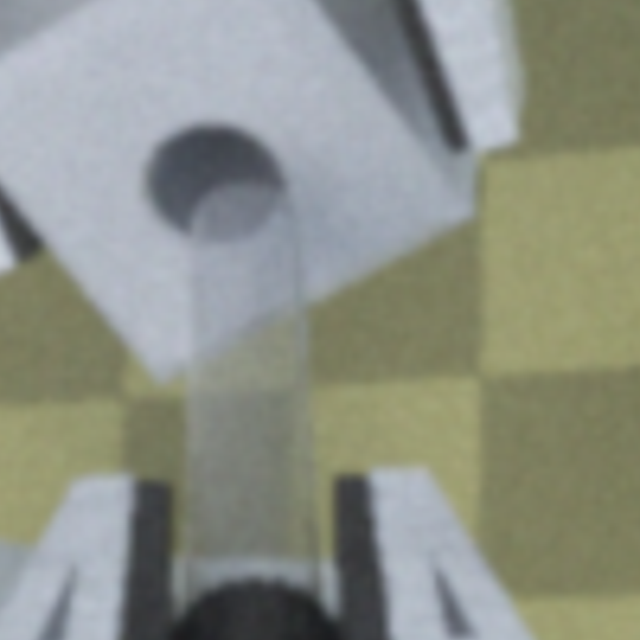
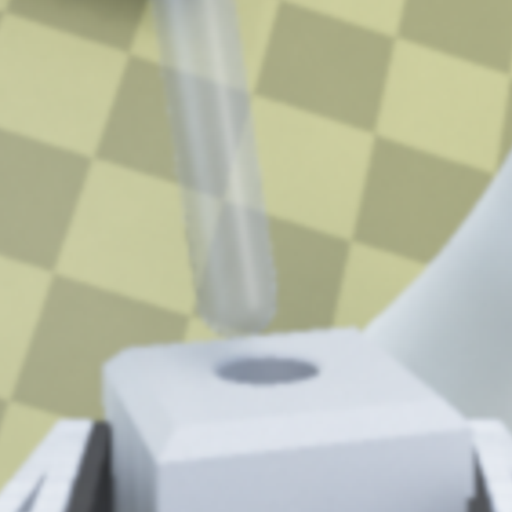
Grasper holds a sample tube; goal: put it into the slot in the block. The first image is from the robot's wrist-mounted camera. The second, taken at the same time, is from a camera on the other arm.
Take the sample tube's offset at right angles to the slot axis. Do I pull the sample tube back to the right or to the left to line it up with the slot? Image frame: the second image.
right
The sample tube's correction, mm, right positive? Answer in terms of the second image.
2.6 mm
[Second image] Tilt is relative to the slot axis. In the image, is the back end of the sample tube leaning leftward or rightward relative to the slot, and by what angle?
Leftward, 7.0°
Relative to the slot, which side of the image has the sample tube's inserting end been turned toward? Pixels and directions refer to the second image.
Right
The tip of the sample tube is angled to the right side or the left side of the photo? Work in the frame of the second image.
It is angled to the right side.
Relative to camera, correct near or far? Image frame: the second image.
Near
